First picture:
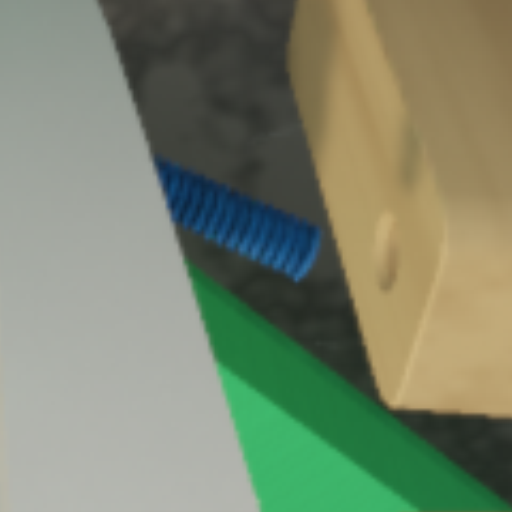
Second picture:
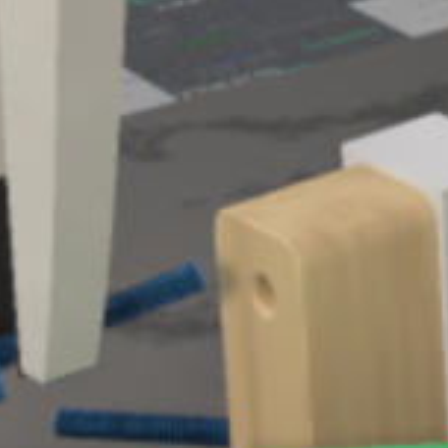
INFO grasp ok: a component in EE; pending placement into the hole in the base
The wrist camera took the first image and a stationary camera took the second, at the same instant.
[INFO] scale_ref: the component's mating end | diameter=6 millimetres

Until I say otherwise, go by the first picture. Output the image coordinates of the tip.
(308, 252)

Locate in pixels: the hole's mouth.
(386, 251)

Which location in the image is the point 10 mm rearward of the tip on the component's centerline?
(215, 211)

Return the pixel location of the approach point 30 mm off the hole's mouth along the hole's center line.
(96, 229)

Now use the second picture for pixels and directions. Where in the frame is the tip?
(199, 276)

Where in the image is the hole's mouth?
(263, 295)

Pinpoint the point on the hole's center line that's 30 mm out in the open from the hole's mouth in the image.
(109, 351)

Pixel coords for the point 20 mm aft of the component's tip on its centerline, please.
(87, 321)

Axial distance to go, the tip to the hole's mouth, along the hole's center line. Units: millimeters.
9.7 mm

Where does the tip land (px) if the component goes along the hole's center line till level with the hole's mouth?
(248, 258)

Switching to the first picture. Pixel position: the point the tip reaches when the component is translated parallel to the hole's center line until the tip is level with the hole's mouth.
(407, 260)

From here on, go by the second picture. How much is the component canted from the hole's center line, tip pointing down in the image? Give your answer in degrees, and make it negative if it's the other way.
-2

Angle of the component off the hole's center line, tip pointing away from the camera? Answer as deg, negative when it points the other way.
-20

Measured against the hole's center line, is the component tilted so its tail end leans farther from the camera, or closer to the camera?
Farther

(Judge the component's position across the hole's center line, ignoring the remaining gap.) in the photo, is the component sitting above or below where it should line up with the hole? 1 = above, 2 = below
1

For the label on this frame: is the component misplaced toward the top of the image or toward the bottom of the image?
Top
